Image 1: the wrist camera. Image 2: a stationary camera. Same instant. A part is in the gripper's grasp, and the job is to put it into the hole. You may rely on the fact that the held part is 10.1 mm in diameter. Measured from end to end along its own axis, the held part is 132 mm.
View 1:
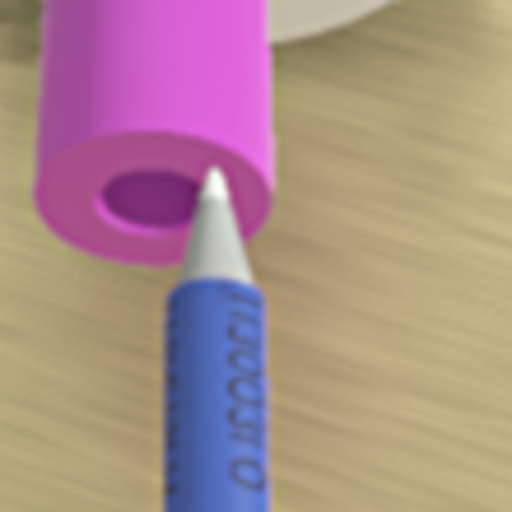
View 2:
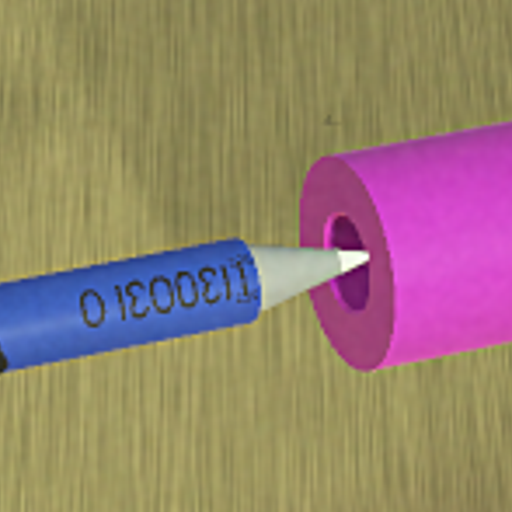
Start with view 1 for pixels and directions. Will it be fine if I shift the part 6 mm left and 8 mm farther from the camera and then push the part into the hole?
Yes. It's already straight, so go ahead.
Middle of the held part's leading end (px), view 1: [213, 173]
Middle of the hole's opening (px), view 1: [153, 202]
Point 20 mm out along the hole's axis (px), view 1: [151, 363]
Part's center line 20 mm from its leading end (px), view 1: [214, 339]
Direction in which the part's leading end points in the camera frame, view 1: [-0.02, -0.89, 0.45]
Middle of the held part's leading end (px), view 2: [366, 256]
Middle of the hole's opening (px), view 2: [346, 263]
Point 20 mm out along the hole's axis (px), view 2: [192, 294]
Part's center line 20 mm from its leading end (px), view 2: [209, 286]
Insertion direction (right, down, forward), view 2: [0.94, -0.18, 0.31]
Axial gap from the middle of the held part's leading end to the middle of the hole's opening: 2 mm
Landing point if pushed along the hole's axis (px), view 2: [380, 253]
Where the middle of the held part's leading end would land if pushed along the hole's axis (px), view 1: [213, 159]
